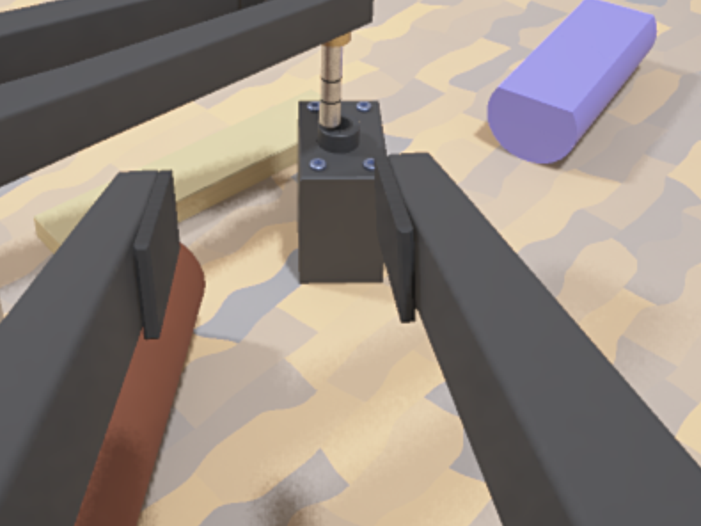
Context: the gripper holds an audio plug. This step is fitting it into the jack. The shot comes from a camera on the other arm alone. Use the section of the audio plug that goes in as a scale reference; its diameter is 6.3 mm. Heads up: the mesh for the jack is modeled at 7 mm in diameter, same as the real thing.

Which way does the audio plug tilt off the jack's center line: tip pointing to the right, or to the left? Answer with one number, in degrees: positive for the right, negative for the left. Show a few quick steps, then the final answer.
Tip at [329, 123]
20 mm back along its center line: [331, 67]
If it were straight, that would be at [331, 67]
The difference has a component of 0.0 px to the left
At about 3.41 px/mm, that's 0.0 / 3.41 = 0.0 mm
Its rear end leans asin(0.0 / 20) = 0° that way
Answer: 0
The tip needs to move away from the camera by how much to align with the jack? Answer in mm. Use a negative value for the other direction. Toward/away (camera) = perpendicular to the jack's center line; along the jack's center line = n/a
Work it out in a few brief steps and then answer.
Tip at [329, 123], jack at [339, 123]
Gap along the axis ≈ 1.3 mm
Pushed straight in, it lands at [329, 127]
Its miss has a component of 3.9 px nearer to the camera
Scale that way ≈ 1.86 px/mm
Offset = 3.9 / 1.86 = 2.1 mm
Answer: +2.1
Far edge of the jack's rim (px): [339, 117]
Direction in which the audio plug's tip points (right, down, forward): [0.00, 0.82, 0.57]
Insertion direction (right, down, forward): [0.00, 0.82, 0.57]
